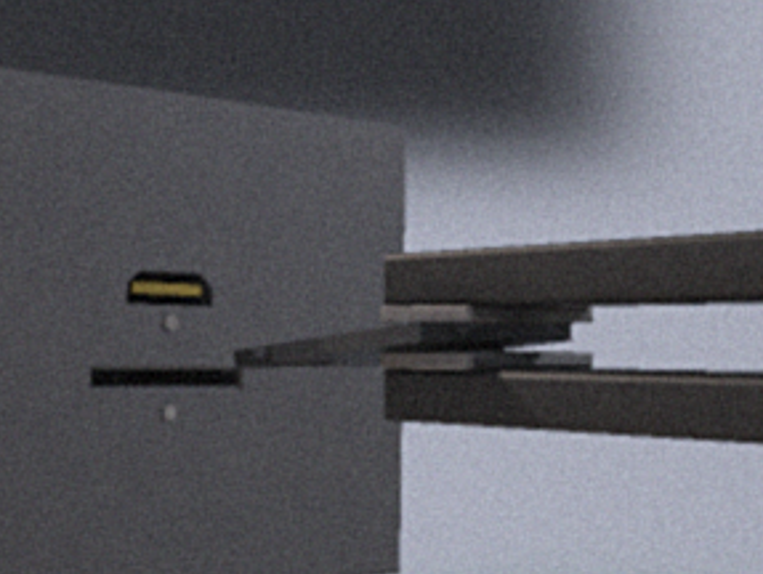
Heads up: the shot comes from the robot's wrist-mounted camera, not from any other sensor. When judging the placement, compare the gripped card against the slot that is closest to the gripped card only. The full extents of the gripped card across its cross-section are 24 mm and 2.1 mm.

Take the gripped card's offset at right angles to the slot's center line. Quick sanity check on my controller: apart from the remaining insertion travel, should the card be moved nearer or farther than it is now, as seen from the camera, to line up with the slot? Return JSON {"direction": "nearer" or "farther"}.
{"direction": "nearer"}
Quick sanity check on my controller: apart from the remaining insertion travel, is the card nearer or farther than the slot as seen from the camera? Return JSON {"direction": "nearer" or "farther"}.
{"direction": "farther"}
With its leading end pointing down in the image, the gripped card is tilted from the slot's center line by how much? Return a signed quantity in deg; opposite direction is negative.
6
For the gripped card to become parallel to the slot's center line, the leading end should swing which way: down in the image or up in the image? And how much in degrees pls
6 degrees up
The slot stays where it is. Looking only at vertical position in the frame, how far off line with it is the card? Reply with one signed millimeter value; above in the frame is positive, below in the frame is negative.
+3.1 mm
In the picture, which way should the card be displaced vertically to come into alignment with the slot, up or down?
Down
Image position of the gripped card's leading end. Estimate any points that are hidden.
(310, 358)
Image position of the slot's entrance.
(169, 378)
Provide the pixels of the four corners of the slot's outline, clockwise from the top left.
(93, 369), (239, 370), (239, 387), (93, 387)
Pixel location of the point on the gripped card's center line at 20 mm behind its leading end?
(422, 342)
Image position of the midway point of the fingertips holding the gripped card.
(442, 337)
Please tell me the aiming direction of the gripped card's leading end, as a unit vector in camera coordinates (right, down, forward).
[-0.63, 0.10, 0.77]
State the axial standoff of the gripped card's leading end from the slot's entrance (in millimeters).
27.6
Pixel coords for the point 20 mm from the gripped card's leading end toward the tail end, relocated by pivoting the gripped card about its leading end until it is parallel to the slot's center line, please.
(423, 360)
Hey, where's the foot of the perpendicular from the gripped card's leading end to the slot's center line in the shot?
(296, 383)
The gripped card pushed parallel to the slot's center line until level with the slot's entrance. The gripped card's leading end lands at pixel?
(182, 356)
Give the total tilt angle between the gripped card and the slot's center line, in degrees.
6
